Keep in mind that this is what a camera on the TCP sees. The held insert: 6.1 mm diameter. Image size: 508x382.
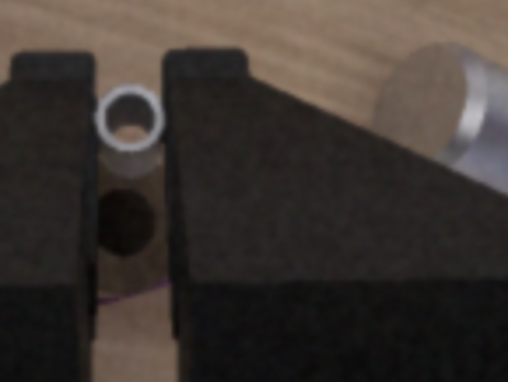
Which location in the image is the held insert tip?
[130, 147]
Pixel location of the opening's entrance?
[122, 222]
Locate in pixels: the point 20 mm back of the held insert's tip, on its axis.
[130, 121]
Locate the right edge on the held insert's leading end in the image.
[160, 147]
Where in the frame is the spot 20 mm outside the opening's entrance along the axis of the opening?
[157, 208]
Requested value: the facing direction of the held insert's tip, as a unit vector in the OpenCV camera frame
[0.03, 0.18, 0.98]
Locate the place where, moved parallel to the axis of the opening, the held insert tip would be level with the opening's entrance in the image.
[119, 155]
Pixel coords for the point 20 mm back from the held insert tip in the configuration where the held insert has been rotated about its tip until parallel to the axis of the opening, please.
[167, 121]
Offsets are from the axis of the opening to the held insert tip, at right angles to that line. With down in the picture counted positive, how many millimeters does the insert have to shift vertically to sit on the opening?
7.0 mm
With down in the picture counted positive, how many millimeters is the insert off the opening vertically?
-7.0 mm
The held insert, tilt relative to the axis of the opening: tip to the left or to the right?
right
